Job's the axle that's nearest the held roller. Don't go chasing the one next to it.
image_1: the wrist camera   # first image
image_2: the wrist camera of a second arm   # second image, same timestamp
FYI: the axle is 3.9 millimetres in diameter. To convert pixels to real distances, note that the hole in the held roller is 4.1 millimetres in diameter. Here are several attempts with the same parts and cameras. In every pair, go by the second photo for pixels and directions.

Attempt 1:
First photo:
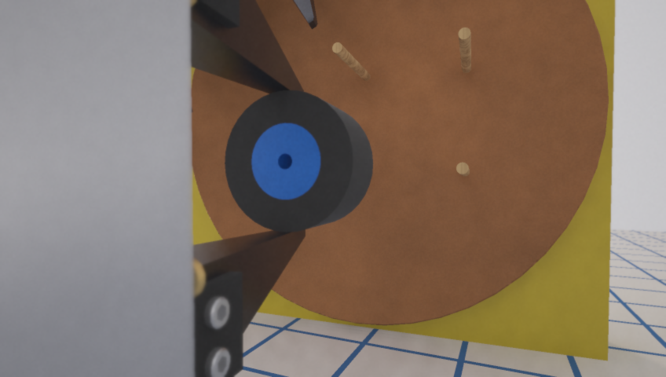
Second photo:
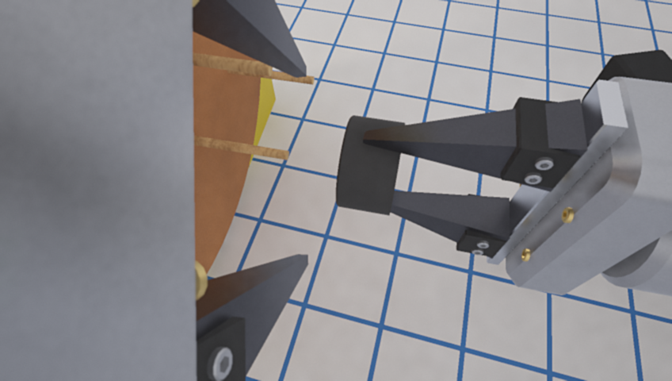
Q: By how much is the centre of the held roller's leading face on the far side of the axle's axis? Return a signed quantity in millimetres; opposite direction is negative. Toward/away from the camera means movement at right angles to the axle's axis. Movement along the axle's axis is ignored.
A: 0.8
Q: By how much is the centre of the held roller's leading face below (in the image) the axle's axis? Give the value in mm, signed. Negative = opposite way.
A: -1.4

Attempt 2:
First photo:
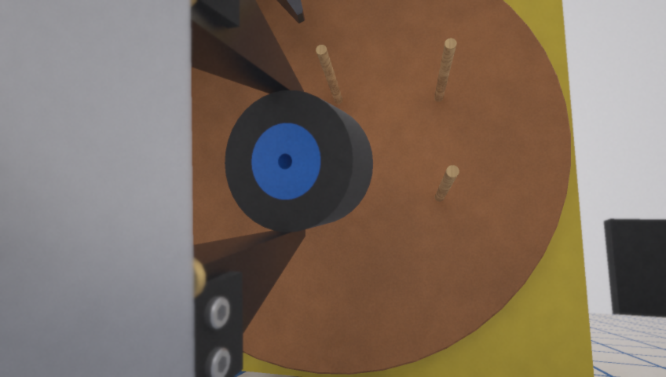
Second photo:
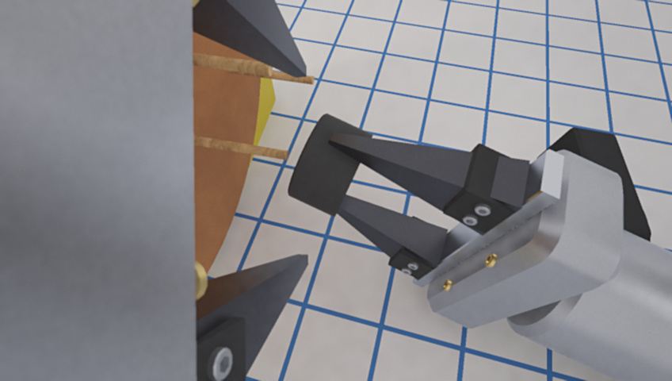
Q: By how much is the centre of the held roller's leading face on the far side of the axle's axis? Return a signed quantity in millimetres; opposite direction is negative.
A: 1.6
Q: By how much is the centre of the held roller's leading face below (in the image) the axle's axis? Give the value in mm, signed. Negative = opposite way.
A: -1.7
